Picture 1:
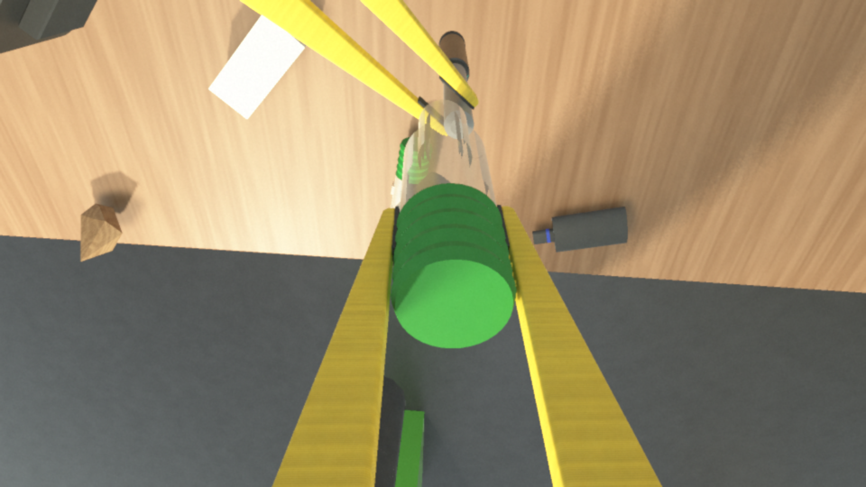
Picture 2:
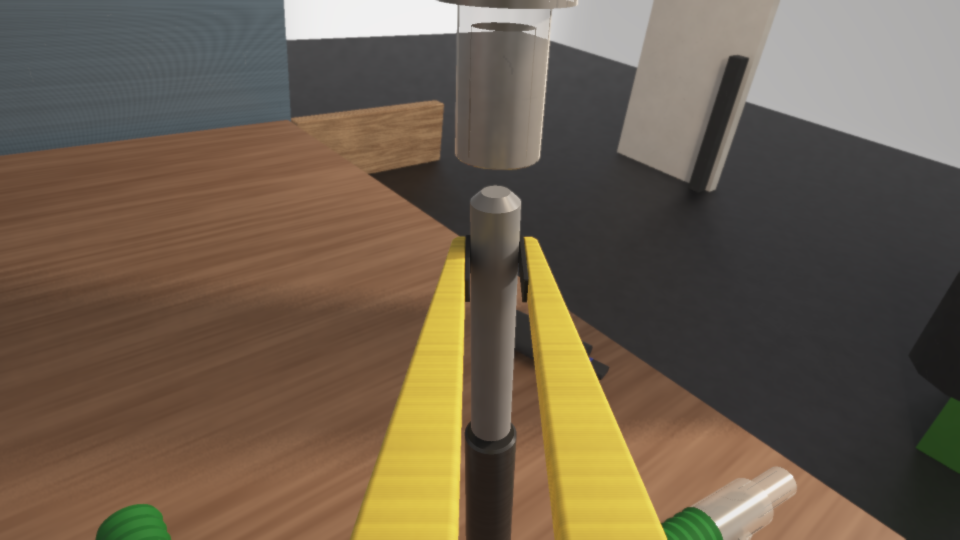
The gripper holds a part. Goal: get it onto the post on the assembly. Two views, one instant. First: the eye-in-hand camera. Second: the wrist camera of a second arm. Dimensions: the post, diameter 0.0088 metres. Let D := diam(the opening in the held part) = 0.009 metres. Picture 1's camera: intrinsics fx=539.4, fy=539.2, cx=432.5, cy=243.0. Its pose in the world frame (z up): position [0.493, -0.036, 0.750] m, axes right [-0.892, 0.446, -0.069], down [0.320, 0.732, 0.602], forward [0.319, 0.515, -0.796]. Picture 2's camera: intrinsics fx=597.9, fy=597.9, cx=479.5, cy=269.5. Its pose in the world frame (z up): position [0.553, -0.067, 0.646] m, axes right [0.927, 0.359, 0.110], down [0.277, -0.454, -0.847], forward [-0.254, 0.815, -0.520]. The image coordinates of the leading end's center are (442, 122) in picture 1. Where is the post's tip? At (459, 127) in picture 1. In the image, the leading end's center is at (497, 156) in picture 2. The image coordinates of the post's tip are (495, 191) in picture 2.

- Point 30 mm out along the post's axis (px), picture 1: (462, 169)
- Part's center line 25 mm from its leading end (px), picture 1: (445, 164)
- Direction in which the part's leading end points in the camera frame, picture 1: [-0.01, -0.58, 0.82]
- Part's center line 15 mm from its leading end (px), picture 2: (502, 53)
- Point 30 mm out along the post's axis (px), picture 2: (499, 1)
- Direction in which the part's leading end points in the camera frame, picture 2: [-0.03, 0.87, 0.49]
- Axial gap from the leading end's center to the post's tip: 9 mm
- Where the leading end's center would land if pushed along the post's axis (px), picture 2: (496, 209)
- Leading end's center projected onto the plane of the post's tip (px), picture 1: (442, 111)
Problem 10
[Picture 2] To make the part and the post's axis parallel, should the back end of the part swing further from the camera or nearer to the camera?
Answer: Nearer
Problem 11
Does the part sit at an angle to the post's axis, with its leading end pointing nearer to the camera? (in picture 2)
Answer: Yes
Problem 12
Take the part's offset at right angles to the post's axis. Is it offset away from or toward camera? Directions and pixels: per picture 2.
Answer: Toward
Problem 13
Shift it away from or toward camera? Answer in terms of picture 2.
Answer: Away
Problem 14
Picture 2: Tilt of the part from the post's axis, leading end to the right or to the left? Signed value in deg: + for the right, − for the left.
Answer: -2
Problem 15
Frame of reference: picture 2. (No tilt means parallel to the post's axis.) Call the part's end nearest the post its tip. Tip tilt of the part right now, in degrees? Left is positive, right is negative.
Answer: +2°
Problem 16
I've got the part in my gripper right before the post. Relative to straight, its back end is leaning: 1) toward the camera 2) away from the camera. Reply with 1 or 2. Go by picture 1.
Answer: 2
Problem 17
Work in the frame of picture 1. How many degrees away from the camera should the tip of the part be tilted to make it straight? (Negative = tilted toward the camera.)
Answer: 3°
